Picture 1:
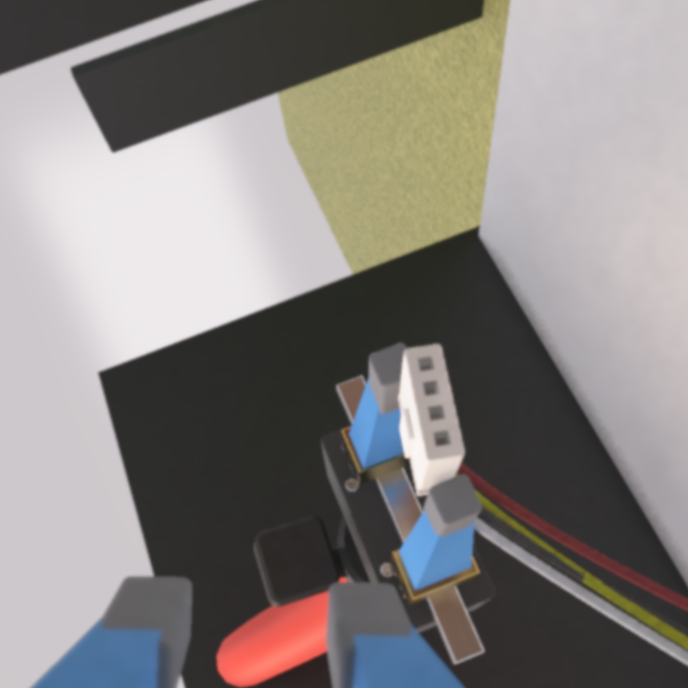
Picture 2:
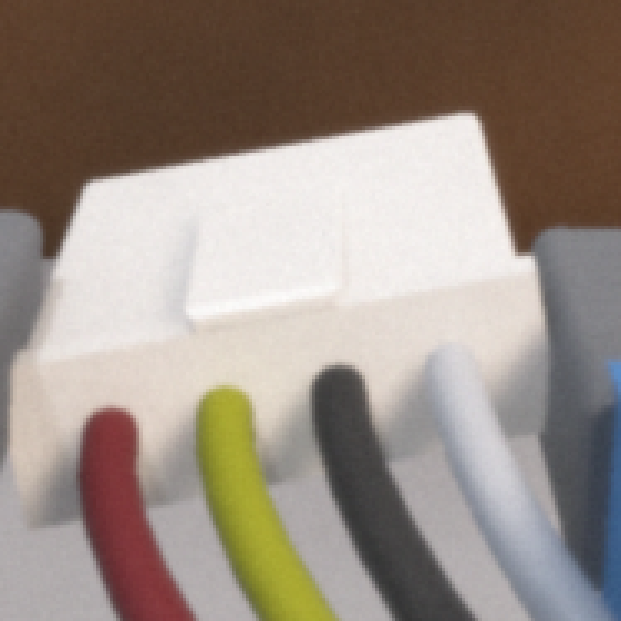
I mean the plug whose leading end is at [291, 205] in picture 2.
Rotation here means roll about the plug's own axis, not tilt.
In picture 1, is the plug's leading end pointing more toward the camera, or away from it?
Toward

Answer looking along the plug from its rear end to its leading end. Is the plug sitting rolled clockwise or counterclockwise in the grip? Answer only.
Counterclockwise

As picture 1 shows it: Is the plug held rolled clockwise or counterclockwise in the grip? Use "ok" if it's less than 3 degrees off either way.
Clockwise

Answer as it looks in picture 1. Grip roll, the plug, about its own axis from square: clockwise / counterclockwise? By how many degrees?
12.8 degrees clockwise
